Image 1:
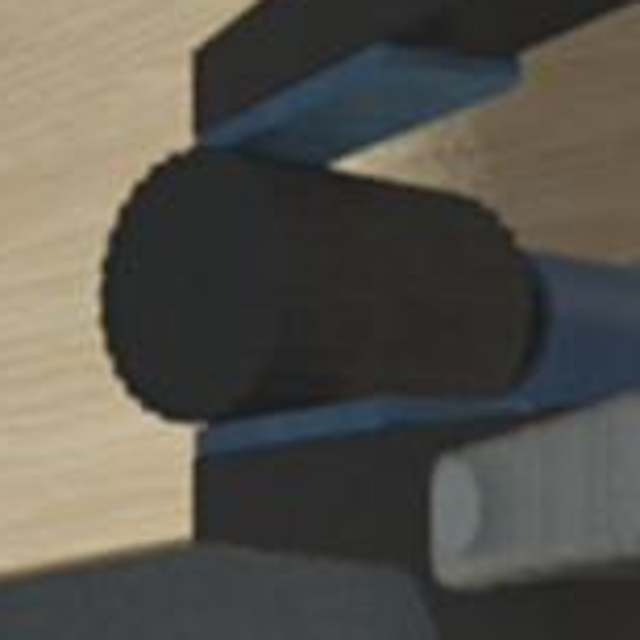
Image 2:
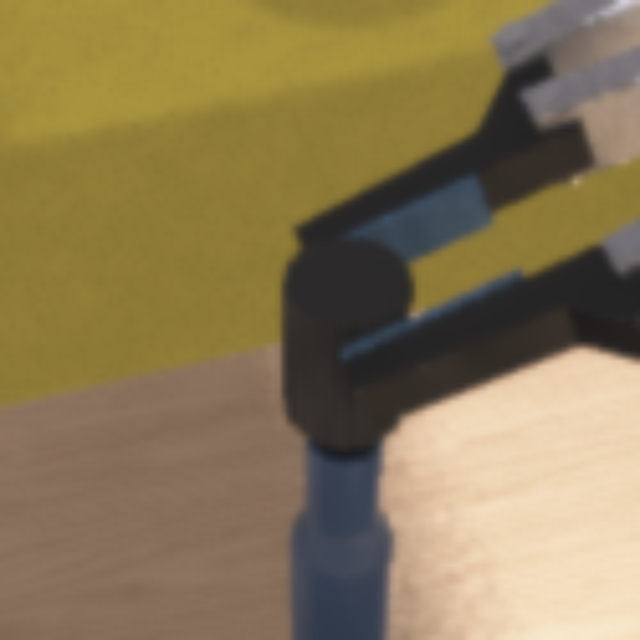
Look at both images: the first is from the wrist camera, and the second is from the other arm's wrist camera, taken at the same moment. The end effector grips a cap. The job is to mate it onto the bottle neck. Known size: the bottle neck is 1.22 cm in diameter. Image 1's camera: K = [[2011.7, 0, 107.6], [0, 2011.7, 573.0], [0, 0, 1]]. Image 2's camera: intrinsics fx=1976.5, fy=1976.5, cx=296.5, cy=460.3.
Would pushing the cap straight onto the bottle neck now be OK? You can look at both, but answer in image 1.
Yes. It's lined up and straight, so guide it straight on.
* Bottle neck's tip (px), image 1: (488, 322)
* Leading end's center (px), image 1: (431, 316)
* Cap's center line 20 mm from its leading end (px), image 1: (241, 292)
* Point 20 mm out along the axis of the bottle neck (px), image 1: (310, 299)
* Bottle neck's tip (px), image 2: (344, 433)
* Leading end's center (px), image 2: (345, 403)
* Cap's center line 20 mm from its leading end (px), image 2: (347, 306)
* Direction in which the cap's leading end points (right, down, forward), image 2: [0.00, 0.66, 0.75]
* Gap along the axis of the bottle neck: 6.9 mm
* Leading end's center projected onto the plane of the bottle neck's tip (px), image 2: (344, 434)
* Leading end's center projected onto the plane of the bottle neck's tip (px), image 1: (488, 324)

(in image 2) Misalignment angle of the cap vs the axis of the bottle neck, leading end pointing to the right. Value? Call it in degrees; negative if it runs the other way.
0

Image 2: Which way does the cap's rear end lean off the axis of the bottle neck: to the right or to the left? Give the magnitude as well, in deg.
0 degrees
